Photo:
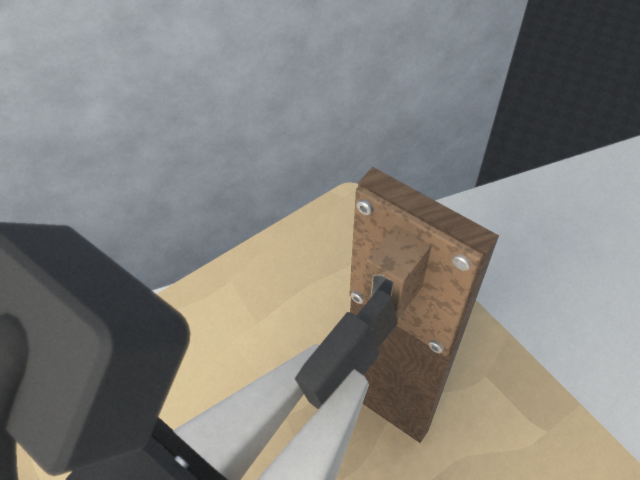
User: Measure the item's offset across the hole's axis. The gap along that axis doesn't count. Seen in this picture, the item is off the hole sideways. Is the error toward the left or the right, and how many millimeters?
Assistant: Toward the right, 4.6 mm
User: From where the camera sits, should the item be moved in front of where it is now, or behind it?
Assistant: behind
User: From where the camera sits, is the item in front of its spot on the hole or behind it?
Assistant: in front
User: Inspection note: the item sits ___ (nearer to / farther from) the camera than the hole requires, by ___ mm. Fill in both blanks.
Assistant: Nearer to, 2.2 mm
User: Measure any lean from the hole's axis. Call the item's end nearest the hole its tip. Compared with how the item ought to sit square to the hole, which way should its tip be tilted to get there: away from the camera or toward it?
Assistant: Away from the camera
